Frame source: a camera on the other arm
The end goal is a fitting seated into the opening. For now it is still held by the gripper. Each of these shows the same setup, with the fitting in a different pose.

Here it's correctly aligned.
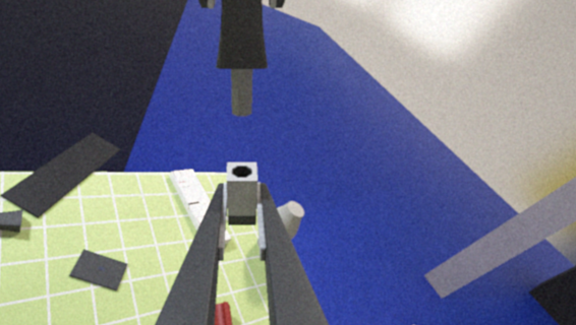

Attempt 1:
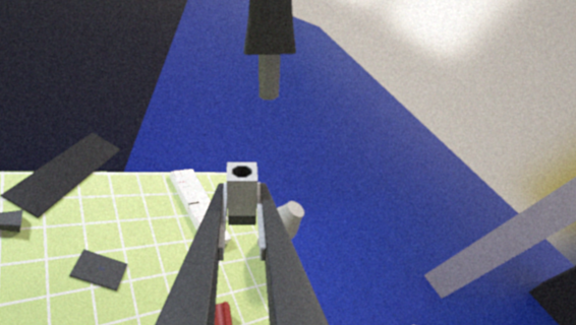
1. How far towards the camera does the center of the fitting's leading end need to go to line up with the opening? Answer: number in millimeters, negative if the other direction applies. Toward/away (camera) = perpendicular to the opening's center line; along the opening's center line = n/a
4.1
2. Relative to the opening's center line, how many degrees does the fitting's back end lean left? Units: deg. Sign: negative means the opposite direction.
1.8
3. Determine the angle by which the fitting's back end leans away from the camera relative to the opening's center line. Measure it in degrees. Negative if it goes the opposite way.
-8.0
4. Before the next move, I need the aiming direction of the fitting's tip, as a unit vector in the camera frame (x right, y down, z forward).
[0.04, 0.75, 0.66]

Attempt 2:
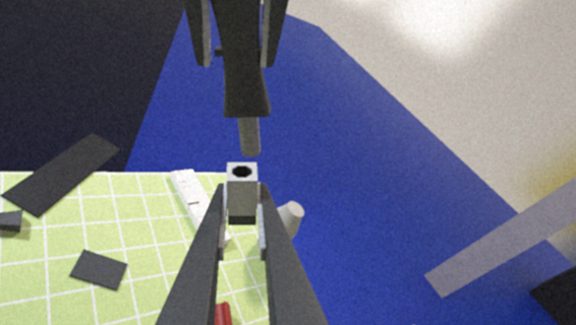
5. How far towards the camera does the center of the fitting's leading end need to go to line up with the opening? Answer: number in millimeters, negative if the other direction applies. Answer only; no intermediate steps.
0.5
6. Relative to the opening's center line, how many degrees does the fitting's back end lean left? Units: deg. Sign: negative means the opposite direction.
5.5
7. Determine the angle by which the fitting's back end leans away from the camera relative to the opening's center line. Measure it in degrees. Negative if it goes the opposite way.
0.7
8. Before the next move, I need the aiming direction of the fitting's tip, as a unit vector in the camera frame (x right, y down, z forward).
[0.10, 0.84, 0.53]

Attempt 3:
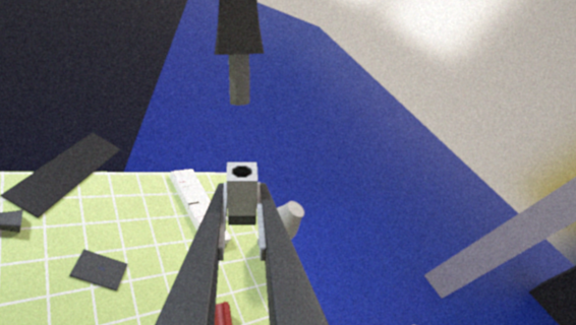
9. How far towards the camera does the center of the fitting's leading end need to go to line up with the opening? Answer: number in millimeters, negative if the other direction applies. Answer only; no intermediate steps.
3.2
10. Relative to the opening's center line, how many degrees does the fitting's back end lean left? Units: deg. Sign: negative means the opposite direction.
1.0
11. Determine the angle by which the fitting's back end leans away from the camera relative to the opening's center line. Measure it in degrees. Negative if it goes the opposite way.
10.4
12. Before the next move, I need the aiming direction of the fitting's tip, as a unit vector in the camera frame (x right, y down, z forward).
[0.02, 0.92, 0.39]

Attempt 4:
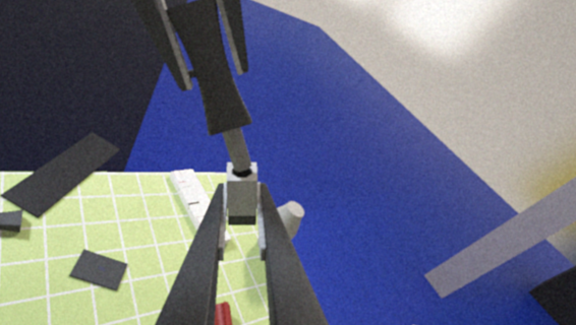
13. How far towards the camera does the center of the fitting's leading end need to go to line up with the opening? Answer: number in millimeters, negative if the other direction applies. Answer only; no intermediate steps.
-1.8
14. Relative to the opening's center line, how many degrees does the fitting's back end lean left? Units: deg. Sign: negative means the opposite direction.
15.9
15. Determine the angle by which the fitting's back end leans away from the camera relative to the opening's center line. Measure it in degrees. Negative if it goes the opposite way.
9.4
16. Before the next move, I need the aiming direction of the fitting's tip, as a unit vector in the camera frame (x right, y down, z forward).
[0.27, 0.88, 0.39]

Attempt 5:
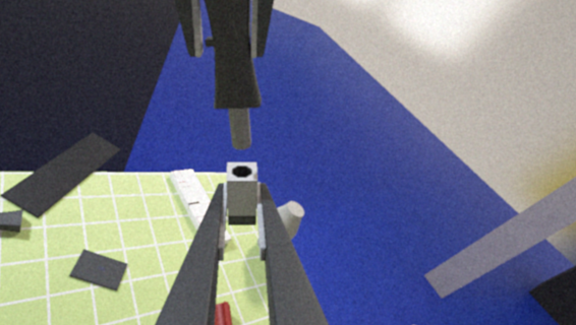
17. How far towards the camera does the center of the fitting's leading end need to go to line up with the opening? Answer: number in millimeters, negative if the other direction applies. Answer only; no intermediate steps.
1.7
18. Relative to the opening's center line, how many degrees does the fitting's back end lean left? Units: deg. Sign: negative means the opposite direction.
4.7
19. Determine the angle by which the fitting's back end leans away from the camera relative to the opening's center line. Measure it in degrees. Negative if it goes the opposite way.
2.1
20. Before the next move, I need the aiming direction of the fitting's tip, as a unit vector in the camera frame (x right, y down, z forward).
[0.08, 0.85, 0.52]

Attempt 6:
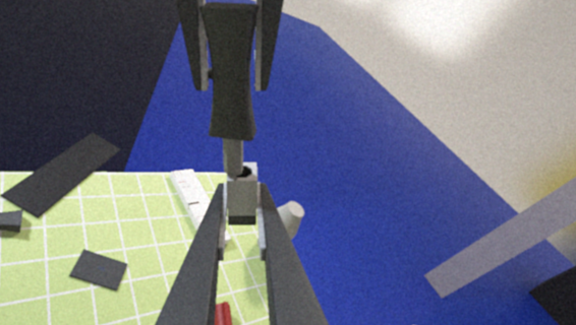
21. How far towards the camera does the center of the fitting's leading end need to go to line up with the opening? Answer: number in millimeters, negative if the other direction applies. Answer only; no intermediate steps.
-1.0
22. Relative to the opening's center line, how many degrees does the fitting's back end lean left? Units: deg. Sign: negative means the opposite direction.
0.1
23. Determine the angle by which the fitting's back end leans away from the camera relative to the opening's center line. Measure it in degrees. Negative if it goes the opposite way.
0.0
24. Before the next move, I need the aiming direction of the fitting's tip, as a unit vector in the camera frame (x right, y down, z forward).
[0.00, 0.84, 0.55]

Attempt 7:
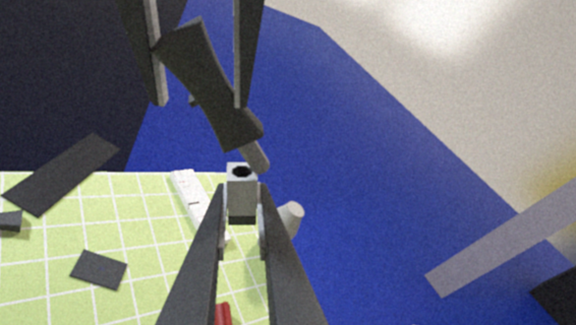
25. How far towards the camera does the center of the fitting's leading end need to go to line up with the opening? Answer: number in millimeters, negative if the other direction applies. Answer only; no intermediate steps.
0.3
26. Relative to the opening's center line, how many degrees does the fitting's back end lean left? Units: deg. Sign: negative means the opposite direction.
25.6
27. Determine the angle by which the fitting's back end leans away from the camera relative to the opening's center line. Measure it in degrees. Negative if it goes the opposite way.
-10.7
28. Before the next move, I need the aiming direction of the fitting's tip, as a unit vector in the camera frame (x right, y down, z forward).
[0.44, 0.66, 0.61]
